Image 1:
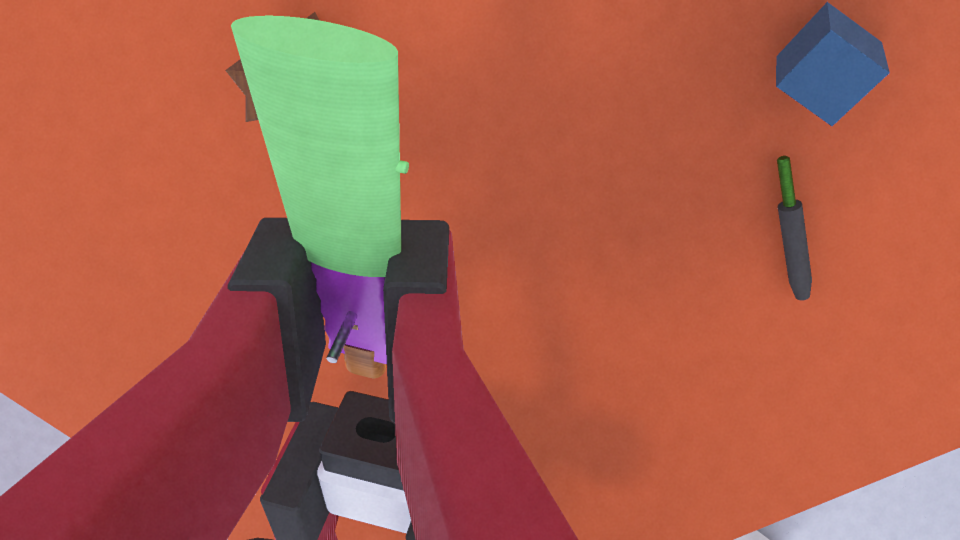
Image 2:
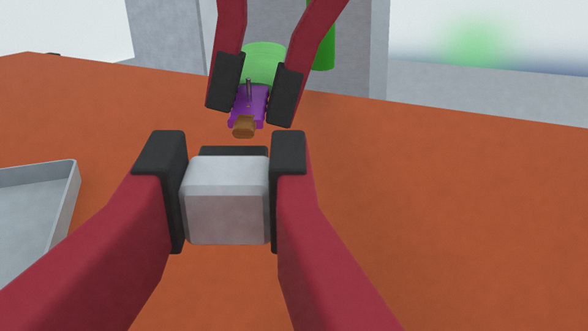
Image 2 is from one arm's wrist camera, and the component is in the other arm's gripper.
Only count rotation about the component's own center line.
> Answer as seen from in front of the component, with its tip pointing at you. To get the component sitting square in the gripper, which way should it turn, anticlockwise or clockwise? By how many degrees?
clockwise, 15°
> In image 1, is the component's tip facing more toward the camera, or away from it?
away
